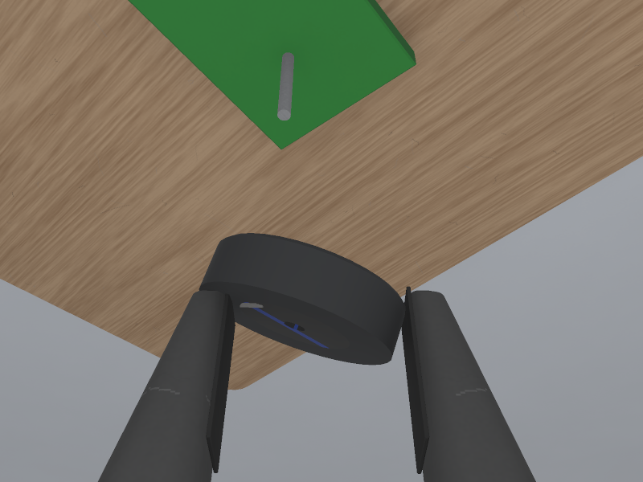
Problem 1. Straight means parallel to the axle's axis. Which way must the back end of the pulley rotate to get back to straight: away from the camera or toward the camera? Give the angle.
Toward the camera, 23°
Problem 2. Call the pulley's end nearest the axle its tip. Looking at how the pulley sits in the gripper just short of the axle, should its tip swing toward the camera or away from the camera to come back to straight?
Its tip should swing 23° away from the camera.
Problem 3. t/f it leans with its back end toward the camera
false
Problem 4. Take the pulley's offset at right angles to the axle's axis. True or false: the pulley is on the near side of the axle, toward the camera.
True
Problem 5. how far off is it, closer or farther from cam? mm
closer, 13.9 mm
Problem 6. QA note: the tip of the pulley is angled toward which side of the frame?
Right
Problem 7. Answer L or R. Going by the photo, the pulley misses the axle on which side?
R
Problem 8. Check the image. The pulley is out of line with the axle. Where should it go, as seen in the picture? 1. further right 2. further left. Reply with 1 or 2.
2
